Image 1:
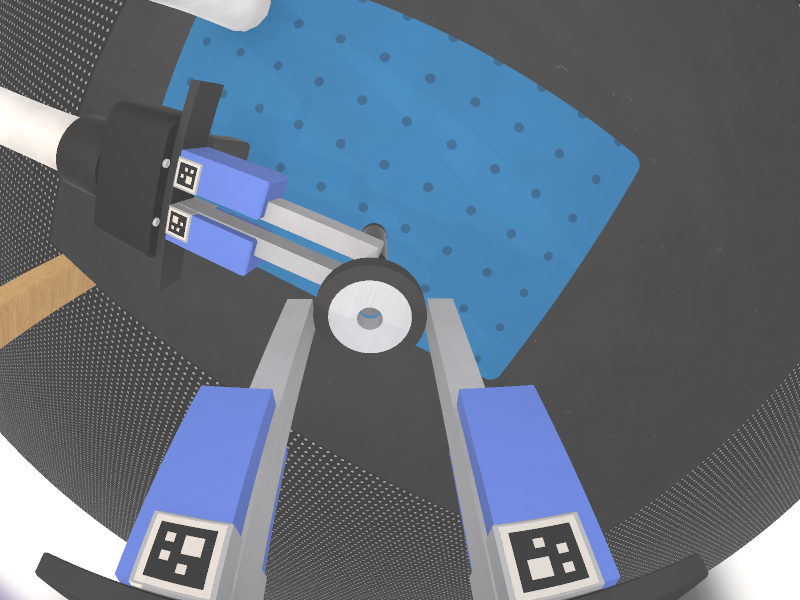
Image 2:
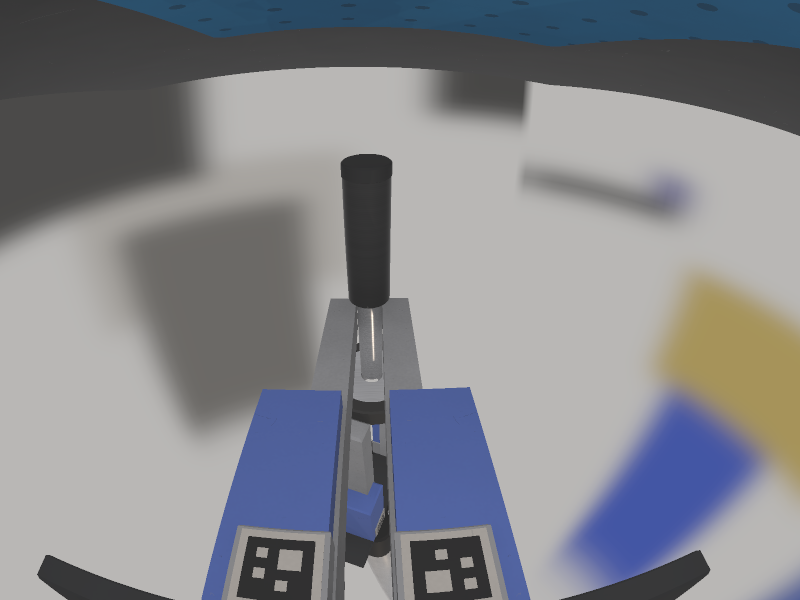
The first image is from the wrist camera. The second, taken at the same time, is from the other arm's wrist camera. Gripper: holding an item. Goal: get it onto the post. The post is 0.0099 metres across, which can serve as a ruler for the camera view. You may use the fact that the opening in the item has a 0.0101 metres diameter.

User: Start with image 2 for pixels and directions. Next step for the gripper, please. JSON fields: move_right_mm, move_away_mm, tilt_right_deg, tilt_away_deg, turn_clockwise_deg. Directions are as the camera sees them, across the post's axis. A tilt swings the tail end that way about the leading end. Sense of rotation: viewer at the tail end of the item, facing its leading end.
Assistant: {"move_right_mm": 0.0, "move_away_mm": 0.0, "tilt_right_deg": 0, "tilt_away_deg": 0, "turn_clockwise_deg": 0}
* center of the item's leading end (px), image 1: (370, 307)
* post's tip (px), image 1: (370, 305)
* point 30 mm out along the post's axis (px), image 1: (368, 345)
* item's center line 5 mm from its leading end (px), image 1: (370, 313)
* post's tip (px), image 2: (371, 371)
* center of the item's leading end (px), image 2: (371, 373)
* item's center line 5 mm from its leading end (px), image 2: (372, 380)
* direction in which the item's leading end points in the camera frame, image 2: [0.03, -0.78, -0.62]
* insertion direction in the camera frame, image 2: [0.03, -0.78, -0.62]
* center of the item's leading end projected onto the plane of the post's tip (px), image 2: (371, 371)
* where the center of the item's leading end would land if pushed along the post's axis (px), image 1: (370, 305)
